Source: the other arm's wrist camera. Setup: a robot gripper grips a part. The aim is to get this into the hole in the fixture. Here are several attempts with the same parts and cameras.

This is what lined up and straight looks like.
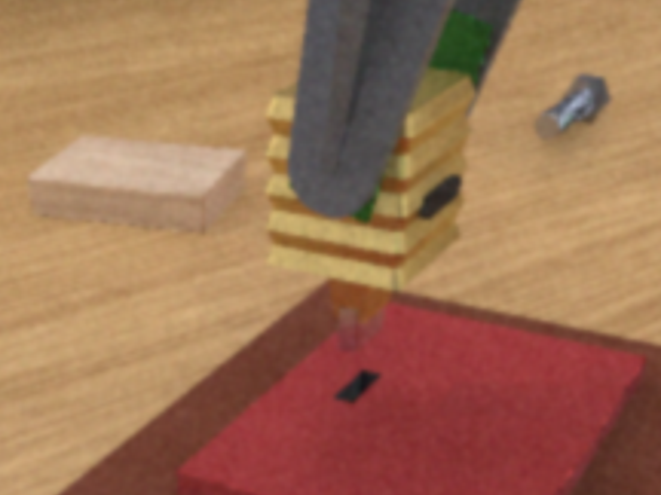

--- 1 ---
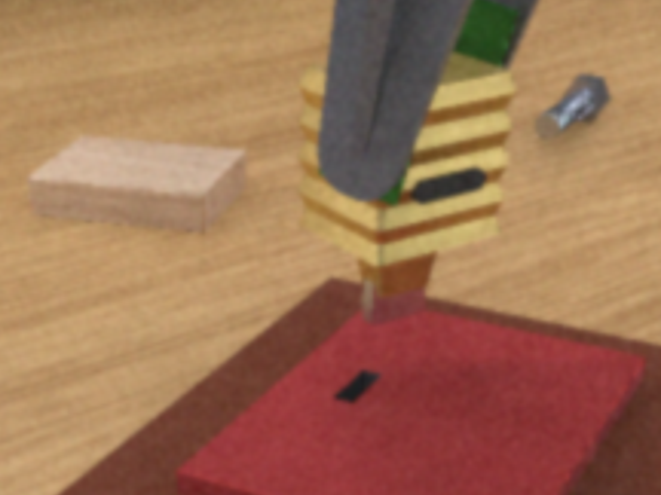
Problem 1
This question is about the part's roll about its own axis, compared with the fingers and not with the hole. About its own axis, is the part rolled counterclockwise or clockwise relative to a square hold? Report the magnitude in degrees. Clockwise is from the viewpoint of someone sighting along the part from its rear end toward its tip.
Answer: Clockwise, 29°
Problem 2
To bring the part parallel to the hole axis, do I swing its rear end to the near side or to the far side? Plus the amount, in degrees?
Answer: 0°
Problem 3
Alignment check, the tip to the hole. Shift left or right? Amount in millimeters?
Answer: Left, 7.3 mm
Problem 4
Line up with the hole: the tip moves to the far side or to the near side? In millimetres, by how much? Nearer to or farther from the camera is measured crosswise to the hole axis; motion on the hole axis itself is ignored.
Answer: Near side, 14.3 mm
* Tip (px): [393, 315]

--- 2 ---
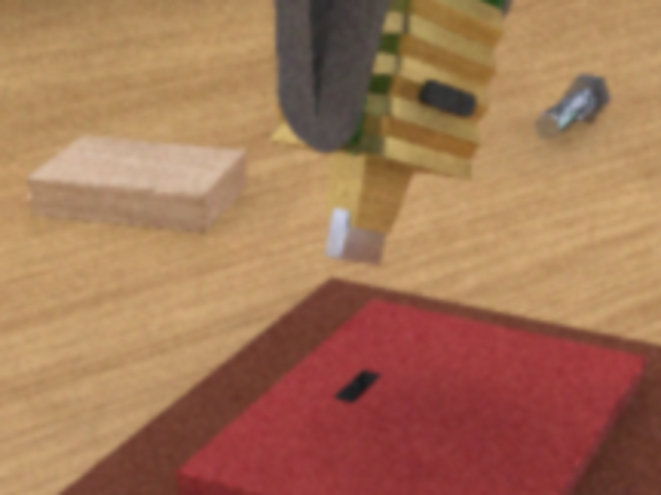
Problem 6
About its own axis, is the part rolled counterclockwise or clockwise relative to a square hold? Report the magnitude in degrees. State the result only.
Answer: Counterclockwise, 4°
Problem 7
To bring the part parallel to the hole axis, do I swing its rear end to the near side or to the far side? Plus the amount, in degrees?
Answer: Near side, 20°
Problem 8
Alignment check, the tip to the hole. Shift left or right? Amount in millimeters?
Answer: Right, 2.5 mm
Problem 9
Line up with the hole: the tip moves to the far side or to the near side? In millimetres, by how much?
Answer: Near side, 3.7 mm
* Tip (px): [353, 261]

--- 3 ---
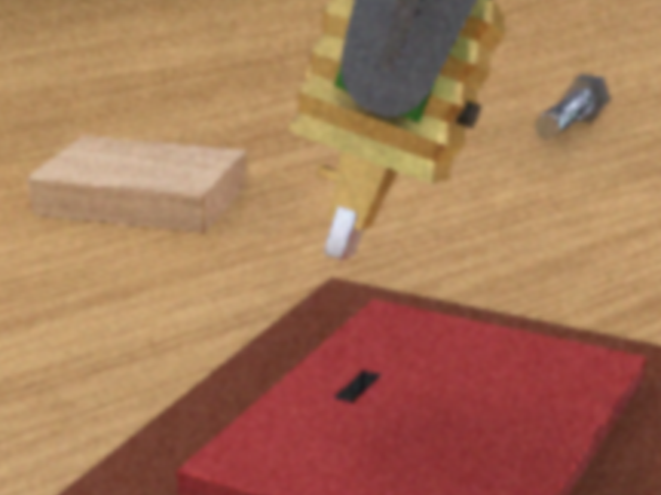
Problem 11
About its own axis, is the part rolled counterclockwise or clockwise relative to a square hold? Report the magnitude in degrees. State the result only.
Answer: Clockwise, 2°
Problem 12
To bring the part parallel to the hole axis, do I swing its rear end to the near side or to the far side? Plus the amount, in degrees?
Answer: Near side, 13°
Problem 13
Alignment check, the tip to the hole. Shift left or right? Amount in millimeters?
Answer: Right, 5.5 mm
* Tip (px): [339, 254]
